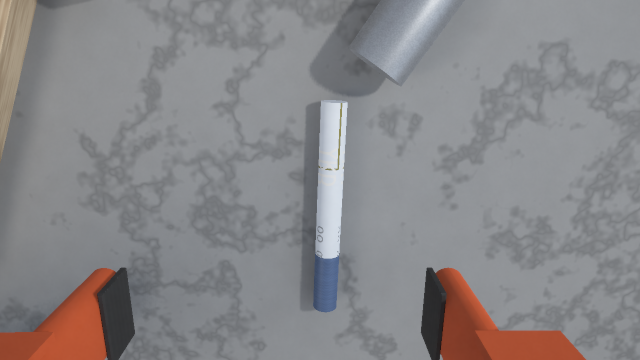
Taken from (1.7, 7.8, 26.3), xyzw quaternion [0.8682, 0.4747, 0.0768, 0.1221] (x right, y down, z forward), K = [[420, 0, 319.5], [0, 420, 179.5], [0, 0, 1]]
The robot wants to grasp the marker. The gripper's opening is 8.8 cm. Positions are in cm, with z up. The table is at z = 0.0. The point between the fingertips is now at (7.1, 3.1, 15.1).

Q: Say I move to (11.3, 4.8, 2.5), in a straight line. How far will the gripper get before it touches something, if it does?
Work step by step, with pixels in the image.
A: Path of the gripper's tip: (278, 300) to (356, 220)
Height above the table: 15.1 cm to 2.5 cm
Nothing is in the way.
Answer: All the way

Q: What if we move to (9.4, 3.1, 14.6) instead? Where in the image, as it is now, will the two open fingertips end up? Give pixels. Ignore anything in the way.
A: (182, 342) and (451, 341)

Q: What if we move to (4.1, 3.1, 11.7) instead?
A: (115, 185) and (359, 186)

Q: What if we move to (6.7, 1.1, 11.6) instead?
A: (121, 266) and (350, 266)

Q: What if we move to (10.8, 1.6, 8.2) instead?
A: (215, 290) and (396, 290)
